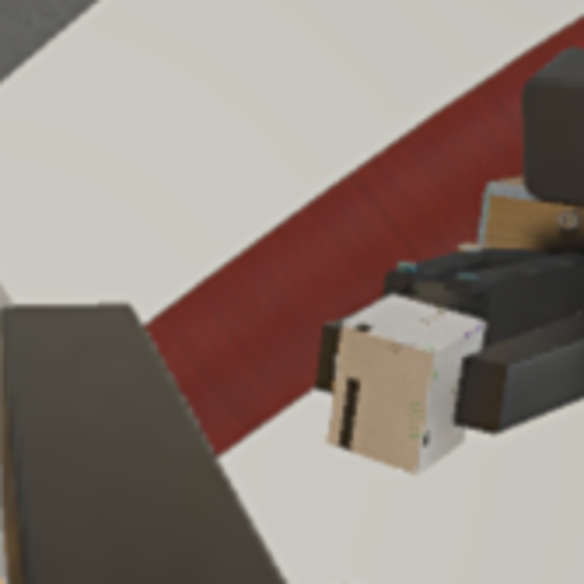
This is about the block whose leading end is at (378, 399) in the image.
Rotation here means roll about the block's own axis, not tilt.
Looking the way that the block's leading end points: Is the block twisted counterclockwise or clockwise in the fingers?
Counterclockwise

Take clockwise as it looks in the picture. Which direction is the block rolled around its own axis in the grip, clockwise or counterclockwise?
Clockwise
